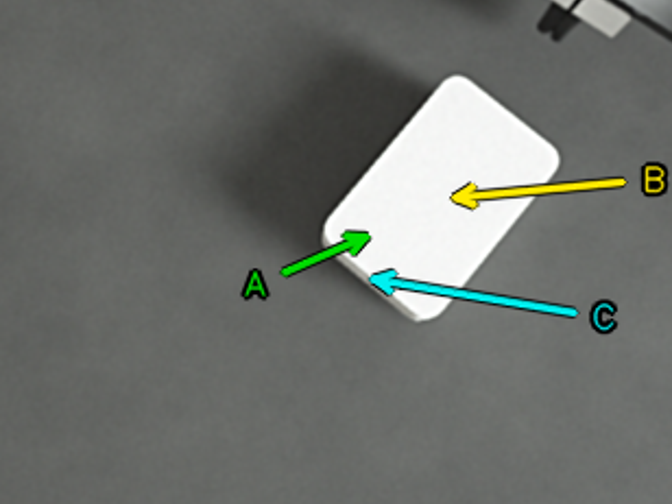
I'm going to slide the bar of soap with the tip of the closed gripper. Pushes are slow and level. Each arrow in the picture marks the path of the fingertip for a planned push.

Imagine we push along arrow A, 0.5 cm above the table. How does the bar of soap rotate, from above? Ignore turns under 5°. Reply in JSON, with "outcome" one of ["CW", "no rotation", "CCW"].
{"outcome": "no rotation"}
